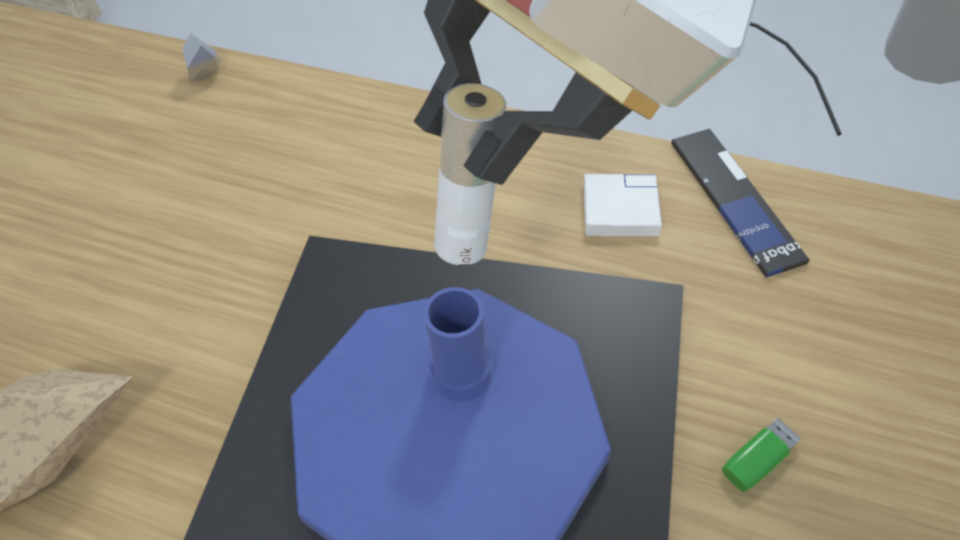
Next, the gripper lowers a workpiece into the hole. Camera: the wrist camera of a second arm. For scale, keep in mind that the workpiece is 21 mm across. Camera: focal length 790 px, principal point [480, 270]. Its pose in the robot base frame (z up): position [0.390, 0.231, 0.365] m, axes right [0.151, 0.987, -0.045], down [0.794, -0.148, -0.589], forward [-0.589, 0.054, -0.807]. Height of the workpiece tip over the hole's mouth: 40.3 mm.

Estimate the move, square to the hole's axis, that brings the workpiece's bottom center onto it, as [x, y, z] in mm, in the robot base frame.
[3.8, -6.2, 0.0]

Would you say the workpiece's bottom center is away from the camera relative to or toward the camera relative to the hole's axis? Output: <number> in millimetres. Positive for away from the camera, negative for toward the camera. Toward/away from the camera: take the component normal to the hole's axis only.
4

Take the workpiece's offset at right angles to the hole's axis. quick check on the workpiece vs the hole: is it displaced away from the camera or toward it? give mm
away from the camera, 4 mm

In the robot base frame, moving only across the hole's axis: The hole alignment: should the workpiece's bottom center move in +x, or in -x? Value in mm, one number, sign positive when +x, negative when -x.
4

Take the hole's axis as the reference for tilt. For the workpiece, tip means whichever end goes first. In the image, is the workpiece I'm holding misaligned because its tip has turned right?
No

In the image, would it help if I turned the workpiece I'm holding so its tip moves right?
Yes

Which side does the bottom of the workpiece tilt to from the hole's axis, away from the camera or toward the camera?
Toward

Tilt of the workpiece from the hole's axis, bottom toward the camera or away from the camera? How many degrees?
5 degrees toward

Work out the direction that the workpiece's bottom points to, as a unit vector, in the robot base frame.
[0.08, -0.15, -0.99]

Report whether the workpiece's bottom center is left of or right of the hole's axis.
Right

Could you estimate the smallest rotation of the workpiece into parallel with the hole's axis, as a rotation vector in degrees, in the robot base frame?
[8, 5, 0]

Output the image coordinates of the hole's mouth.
[453, 311]

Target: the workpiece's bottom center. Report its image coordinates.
[460, 246]

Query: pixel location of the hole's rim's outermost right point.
[479, 308]

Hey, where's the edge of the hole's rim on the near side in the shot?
[456, 333]

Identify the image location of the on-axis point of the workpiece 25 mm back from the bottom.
[465, 200]

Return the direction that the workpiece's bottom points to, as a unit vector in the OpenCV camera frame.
[-0.09, 0.67, 0.74]

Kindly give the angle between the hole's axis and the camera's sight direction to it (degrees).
33

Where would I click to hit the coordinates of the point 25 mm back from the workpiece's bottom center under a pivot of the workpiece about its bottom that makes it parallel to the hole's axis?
[456, 205]

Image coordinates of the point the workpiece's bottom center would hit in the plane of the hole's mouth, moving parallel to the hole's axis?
[466, 302]
